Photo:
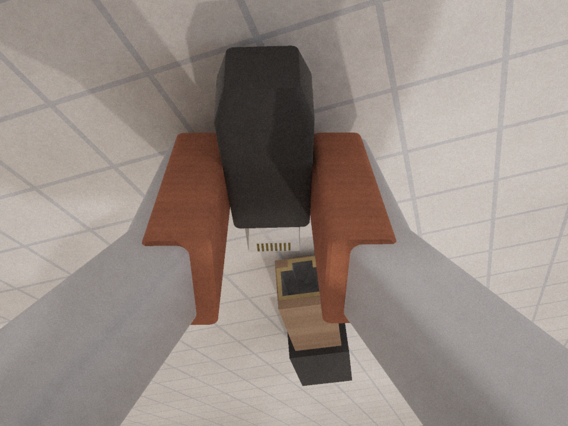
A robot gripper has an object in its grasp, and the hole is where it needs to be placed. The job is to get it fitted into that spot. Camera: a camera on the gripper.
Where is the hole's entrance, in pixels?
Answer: (304, 280)
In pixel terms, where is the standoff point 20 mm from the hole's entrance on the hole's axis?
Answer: (295, 246)
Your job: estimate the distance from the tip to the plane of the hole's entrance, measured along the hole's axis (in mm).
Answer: 24
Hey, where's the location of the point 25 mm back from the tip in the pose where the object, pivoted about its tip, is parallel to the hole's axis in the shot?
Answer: (253, 176)
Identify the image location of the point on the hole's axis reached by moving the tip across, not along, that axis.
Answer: (292, 238)
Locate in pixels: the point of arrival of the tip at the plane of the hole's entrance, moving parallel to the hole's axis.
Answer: (287, 281)
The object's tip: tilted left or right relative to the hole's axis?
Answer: Left
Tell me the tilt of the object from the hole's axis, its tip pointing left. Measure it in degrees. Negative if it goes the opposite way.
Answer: +7
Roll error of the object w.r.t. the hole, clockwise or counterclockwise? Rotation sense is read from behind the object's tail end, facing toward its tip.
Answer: Clockwise
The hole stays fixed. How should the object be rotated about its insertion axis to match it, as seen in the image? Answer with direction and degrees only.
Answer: counterclockwise 3 degrees
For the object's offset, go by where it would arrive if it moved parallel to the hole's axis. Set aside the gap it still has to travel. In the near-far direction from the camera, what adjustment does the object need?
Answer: Move it nearer the camera.
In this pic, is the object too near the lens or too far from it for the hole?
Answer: Too far
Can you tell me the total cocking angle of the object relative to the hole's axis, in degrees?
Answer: 7
